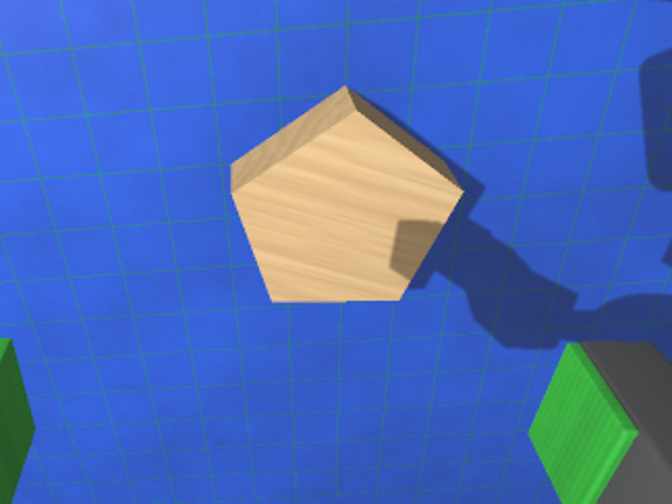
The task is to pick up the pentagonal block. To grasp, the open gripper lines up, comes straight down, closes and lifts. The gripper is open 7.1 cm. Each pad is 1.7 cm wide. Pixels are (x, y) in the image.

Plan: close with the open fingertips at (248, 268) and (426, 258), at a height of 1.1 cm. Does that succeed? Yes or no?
Yes
